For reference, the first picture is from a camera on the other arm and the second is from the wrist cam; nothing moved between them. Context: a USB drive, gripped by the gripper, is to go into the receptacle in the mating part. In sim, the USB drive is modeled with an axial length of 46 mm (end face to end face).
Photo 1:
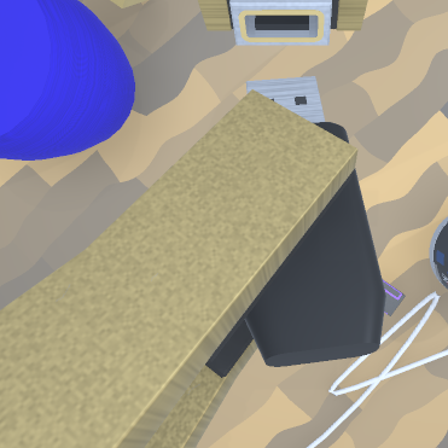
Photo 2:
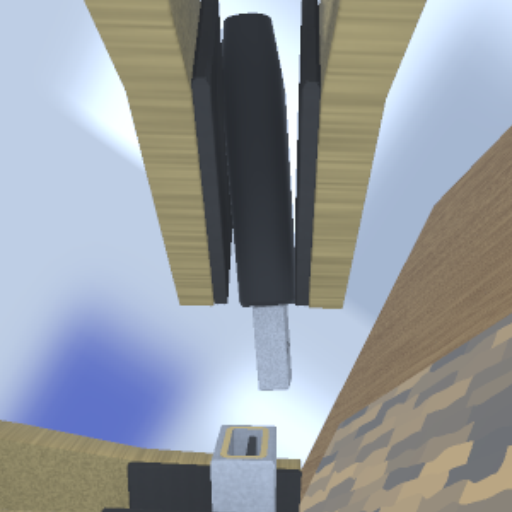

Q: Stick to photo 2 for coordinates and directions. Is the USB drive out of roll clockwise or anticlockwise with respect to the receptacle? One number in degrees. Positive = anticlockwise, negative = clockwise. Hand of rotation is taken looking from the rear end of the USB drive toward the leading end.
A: -2
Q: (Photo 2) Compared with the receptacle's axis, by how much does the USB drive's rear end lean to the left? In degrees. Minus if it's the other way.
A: 5
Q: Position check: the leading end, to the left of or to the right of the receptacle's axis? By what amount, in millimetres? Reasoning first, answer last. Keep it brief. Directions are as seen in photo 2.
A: Leading end at (276, 384), receptacle at (245, 441)
Gap along the axis ≈ 9.5 mm
Pushed straight in, it lands at (275, 442)
Its miss has a component of 29.9 px to the right
Scale that way ≈ 6.2 px/mm
Offset = 29.9 / 6.2 = 4.8 mm
Answer: Right, 4.8 mm
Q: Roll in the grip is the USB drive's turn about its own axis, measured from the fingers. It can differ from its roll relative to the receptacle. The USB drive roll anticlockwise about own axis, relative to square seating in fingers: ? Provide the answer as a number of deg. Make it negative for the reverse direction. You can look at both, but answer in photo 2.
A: -3
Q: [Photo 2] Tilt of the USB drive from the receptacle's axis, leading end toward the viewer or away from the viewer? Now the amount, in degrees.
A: Toward, 8 degrees
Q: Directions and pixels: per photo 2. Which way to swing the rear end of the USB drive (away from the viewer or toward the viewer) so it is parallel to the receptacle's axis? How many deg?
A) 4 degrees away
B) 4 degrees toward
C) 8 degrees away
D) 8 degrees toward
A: D
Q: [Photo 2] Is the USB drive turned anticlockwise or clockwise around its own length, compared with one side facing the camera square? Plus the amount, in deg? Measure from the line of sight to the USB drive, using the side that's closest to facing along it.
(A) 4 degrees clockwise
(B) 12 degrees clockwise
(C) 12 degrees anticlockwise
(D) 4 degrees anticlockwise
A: A
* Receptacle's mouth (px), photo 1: (281, 26)
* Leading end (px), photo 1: (281, 87)
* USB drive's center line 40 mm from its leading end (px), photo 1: (315, 305)
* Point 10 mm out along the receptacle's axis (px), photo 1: (280, 69)
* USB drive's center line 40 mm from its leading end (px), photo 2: (254, 88)
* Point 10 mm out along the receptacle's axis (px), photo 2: (245, 380)
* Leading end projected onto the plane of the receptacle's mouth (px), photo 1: (281, 46)
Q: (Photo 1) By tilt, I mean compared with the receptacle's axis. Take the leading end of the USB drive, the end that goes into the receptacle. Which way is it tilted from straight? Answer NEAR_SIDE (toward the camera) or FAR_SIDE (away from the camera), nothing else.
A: FAR_SIDE
